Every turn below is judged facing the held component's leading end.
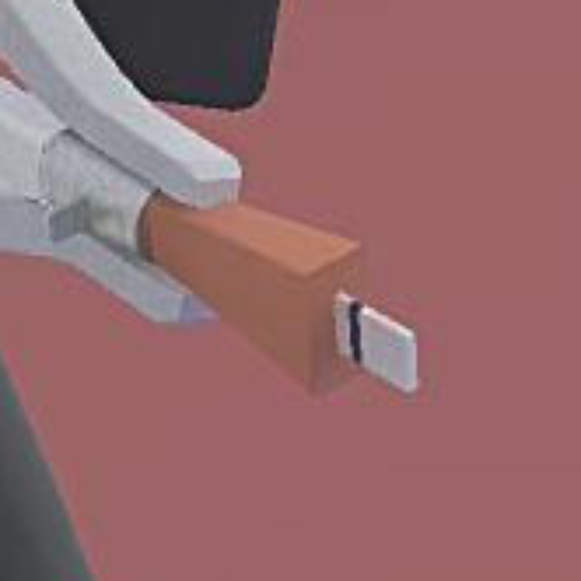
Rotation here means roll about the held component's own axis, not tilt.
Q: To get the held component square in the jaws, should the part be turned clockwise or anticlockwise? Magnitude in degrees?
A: Clockwise, 17.3°
